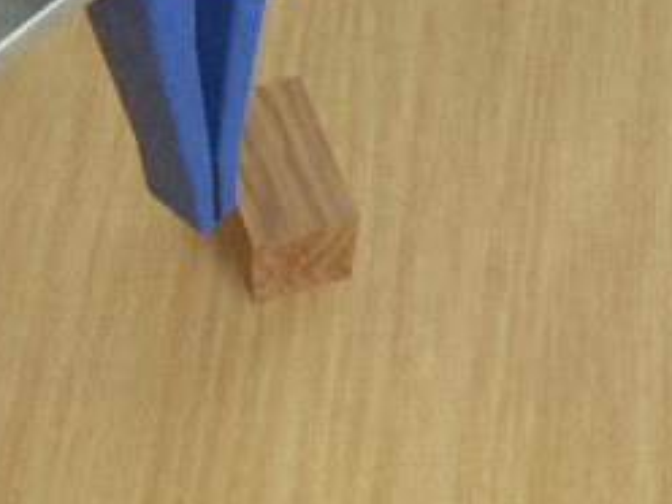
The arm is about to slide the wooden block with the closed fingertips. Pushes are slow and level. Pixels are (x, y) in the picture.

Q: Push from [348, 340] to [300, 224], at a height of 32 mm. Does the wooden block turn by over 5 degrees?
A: No.
